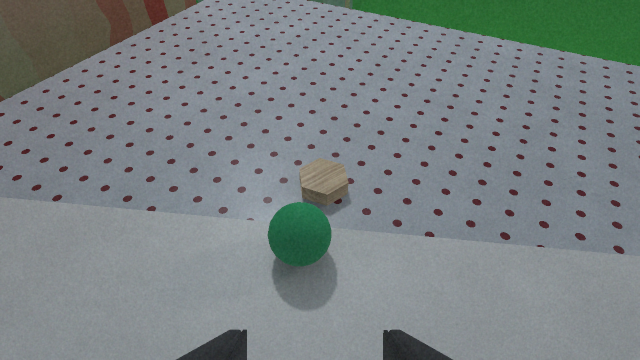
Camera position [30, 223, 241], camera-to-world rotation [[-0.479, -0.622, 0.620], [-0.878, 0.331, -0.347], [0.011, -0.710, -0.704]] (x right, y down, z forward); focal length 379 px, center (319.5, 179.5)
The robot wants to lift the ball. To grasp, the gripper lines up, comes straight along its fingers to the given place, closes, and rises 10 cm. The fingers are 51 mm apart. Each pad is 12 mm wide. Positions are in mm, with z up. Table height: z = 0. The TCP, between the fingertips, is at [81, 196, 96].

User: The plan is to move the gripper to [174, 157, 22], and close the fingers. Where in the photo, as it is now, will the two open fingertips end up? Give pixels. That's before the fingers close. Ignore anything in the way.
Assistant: [265, 242] and [337, 242]

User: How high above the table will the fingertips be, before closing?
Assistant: 22 mm

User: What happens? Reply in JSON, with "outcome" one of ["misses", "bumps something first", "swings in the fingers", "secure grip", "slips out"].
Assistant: {"outcome": "secure grip"}
